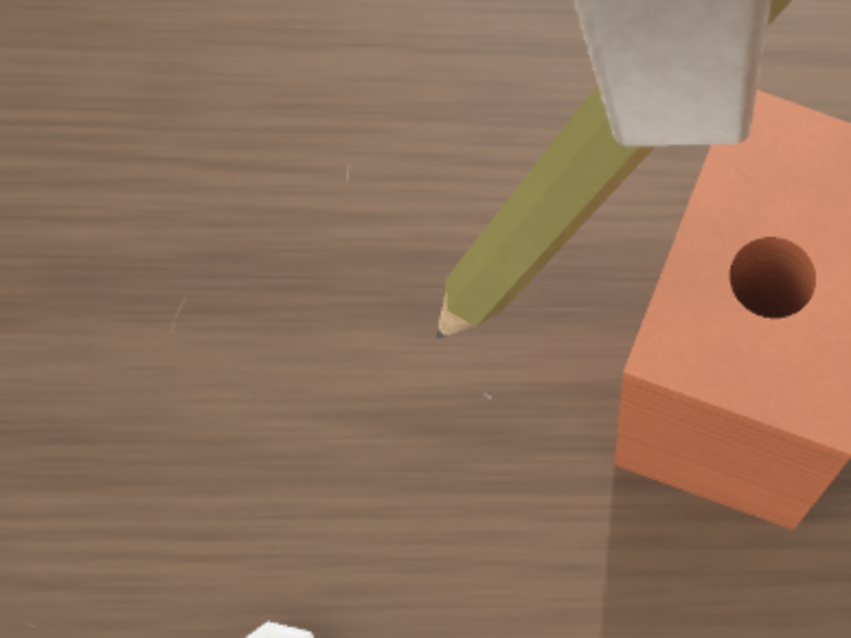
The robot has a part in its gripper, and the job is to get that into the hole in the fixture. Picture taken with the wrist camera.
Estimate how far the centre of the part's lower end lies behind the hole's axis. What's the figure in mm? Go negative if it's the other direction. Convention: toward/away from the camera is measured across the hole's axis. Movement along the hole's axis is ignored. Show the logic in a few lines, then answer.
Bottom at [439, 335], hole at [772, 277]
Gap along the axis ≈ 1.4 mm
Pushed straight in, it lands at [440, 339]
Its miss has a component of 81.2 px toward the viewer
Scale that way ≈ 7.35 px/mm
Offset = 81.2 / 7.35 = 11.0 mm
So: -11.0
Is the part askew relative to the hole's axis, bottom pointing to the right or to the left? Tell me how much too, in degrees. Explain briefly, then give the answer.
Bottom at [439, 335]
50 mm back along its center line: [592, 156]
If it were straight, that would be at [379, 147]
The difference has a component of 208.3 px to the right
At about 11.11 px/mm, that's 208.3 / 11.11 = 18.7 mm
Its tail end leans asin(18.7 / 50) = 22° that way, so its bottom points to the left
So: 22° left
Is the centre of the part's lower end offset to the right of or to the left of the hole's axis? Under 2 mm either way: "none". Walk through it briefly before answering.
Bottom at [439, 335], hole at [772, 277]
Gap along the axis ≈ 1.4 mm
Pushed straight in, it lands at [440, 339]
Its miss has a component of 328.7 px to the left
Scale that way ≈ 7.82 px/mm
Offset = 328.7 / 7.82 = 42.0 mm
So: left
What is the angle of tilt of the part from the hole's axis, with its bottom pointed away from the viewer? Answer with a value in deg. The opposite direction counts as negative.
-3
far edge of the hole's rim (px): [773, 237]
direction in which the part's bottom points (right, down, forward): [-0.44, 0.25, 0.86]
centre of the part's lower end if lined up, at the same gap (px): [774, 273]
